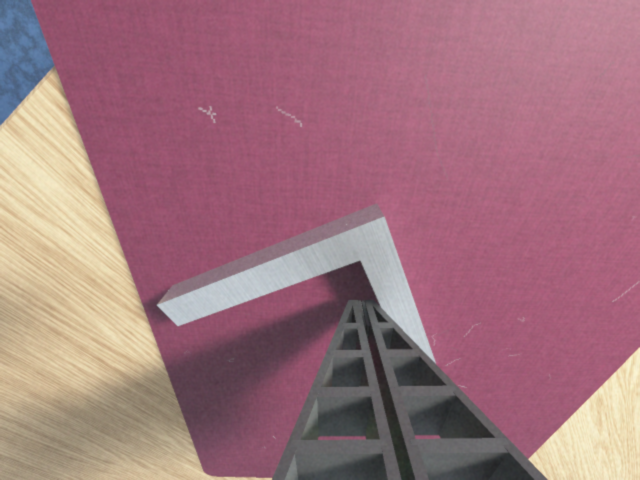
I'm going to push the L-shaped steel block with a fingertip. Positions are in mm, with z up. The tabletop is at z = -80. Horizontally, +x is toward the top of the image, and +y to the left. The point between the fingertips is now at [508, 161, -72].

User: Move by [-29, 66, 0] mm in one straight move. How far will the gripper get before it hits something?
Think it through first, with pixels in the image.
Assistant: Path of the gripper's tip: [360, 307] to [241, 345]
Height above the table: 8 mm to 8 mm
Nothing is in the way.
Answer: All the way
